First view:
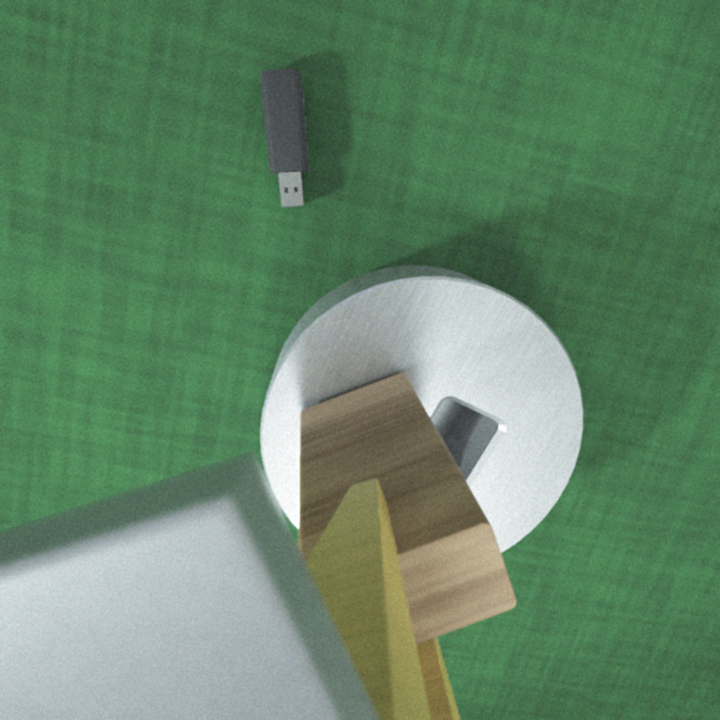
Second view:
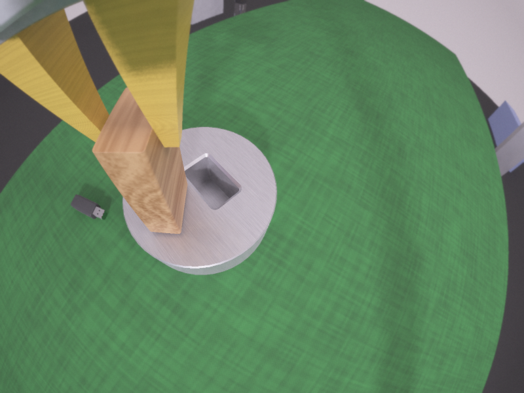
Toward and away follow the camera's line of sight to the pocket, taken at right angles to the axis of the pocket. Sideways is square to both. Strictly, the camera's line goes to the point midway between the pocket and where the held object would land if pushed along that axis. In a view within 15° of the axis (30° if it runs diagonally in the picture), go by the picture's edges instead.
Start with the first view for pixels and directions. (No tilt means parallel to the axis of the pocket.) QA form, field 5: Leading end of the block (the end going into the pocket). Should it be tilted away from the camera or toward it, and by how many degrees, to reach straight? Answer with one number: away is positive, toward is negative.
3°

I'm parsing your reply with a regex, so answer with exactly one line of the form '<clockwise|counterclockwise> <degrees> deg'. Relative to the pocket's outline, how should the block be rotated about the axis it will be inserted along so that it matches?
counterclockwise 43 deg

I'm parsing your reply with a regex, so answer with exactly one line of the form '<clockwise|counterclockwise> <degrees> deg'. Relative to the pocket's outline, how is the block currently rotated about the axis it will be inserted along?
clockwise 43 deg

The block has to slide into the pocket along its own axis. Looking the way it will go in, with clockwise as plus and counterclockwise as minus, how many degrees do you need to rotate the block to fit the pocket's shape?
-43°

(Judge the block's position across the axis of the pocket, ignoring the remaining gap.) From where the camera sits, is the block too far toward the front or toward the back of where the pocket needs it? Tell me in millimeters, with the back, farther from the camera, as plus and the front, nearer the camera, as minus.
-26.9 mm

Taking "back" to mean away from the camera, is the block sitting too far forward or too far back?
too far forward

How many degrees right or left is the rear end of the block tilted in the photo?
2° right.

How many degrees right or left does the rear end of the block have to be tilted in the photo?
2° left.

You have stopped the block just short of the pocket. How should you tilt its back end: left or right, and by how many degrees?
Left, 2°

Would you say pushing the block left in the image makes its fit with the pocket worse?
Yes

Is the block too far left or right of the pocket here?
left
